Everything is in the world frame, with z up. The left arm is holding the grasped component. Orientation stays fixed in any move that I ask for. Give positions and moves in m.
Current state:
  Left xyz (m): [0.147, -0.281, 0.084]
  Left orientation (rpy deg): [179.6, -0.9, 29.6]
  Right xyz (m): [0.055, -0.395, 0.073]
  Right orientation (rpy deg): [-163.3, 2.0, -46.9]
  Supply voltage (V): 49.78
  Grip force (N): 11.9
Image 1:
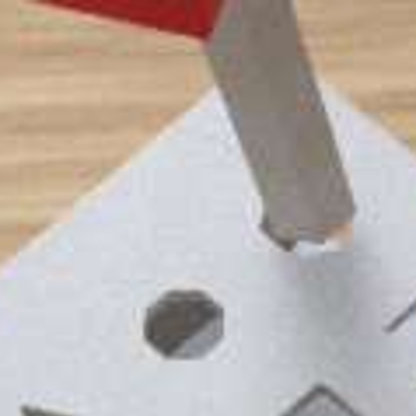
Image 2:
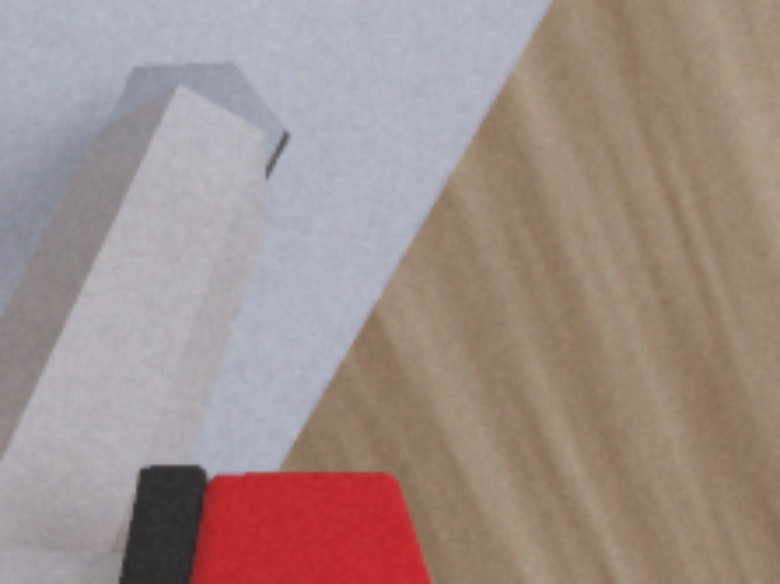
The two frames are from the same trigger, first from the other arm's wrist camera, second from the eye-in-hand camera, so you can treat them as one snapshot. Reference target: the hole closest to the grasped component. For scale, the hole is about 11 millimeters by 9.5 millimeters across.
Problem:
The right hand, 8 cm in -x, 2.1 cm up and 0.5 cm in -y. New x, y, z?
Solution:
[-0.025, -0.400, 0.094]
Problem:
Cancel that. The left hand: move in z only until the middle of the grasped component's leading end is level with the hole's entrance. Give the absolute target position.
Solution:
[0.147, -0.281, 0.081]
